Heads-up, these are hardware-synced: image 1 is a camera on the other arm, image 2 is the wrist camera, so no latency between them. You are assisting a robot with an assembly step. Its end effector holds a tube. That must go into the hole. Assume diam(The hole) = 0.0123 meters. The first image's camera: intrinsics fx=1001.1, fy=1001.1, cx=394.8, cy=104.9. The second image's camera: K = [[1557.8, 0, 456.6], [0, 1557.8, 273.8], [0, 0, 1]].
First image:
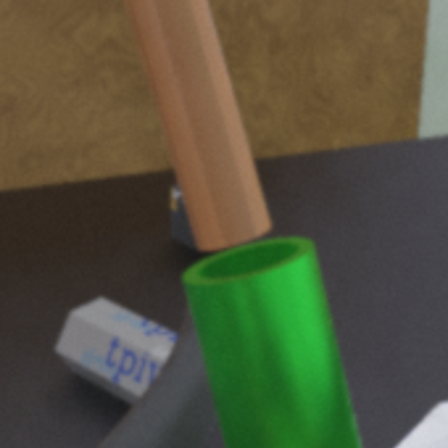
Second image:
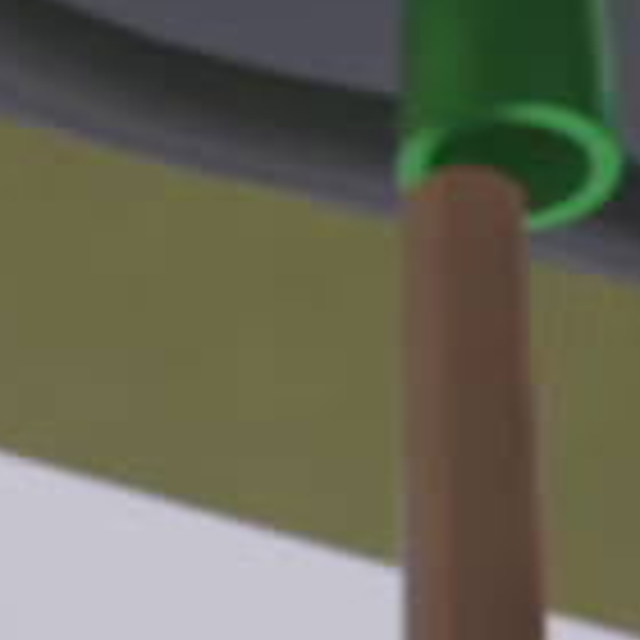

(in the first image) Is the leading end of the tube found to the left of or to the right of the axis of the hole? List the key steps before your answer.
Tip at (234, 236), hole at (248, 259)
Gap along the axis ≈ 4.1 mm
Pushed straight in, it lands at (242, 269)
Its miss has a component of 7.9 px to the left
Scale that way ≈ 8.63 px/mm
Offset = 7.9 / 8.63 = 0.9 mm
Answer: Left
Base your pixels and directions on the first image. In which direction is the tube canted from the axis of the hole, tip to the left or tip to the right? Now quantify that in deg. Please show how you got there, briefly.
Tip at (234, 236)
20 mm back along its center line: (186, 69)
If it were straight, that would be at (193, 67)
The difference has a component of 7.2 px to the left
At about 9.03 px/mm, that's 7.2 / 9.03 = 0.8 mm
Its rear end leans asin(0.8 / 20) = 2° that way, so its tip points to the right
Answer: 2° right
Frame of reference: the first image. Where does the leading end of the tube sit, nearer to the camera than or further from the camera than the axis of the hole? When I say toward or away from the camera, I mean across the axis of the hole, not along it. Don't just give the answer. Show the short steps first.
The first image: tip at (234, 236), hole at (248, 259)
The second image: tip at (461, 204), hole at (508, 171)
Let g be the gap along the axis, d the offset away from the first image's camera, and s the offset to the right in the first image
s ≈ -0.9 mm
In the first image it looks 3.0 mm out along the axis: 0.97 g + 0.24 d = 3.0
In the second image it looks -3.3 mm across the axis (right is positive): 0.95 d - 0.32 s = -3.3
Solving: g = 4.0 mm, d = -3.8 mm
Answer: Nearer
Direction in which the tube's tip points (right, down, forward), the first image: [0.25, 0.96, 0.14]
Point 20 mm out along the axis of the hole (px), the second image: (518, 422)
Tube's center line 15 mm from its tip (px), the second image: (467, 393)
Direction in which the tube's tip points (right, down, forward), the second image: [-0.02, -0.84, 0.55]
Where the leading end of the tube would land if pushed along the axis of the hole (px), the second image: (460, 156)
